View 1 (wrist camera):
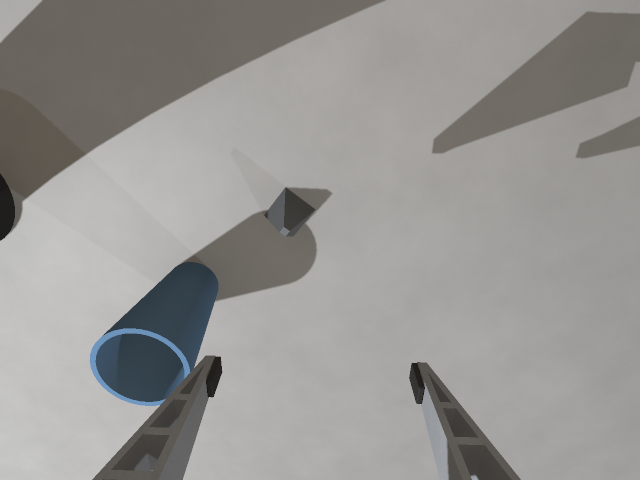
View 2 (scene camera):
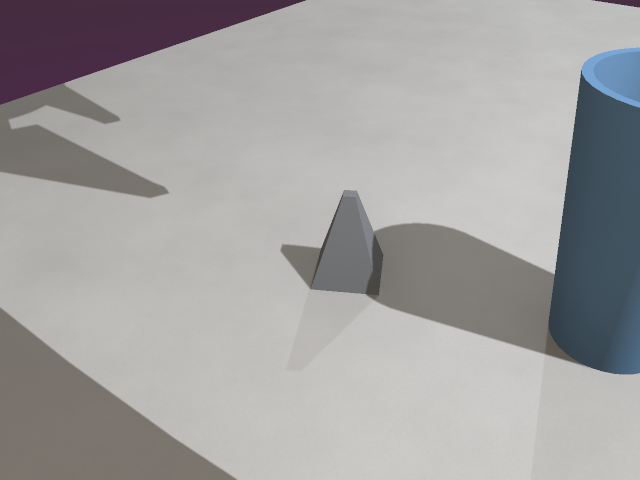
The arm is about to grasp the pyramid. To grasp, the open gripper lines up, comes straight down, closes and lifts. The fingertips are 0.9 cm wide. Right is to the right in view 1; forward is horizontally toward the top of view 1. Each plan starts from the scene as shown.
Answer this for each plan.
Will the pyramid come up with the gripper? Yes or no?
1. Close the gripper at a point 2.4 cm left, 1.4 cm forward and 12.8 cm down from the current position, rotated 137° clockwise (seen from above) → Yes
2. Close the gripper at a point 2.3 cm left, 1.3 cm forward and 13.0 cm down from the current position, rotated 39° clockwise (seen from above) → Yes
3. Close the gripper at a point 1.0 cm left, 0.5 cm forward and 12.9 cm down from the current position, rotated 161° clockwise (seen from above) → No
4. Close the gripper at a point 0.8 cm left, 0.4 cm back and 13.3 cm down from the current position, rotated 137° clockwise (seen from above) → No
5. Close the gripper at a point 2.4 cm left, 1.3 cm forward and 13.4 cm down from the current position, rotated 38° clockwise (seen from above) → Yes
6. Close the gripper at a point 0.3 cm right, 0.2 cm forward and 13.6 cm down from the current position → No
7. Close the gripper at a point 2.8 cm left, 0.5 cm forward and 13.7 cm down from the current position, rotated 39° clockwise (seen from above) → Yes
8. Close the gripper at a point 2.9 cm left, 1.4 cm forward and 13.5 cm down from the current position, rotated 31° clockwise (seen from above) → Yes
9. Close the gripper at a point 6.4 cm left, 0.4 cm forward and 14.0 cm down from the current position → No
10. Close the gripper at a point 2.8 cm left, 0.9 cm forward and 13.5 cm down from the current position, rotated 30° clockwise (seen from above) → Yes
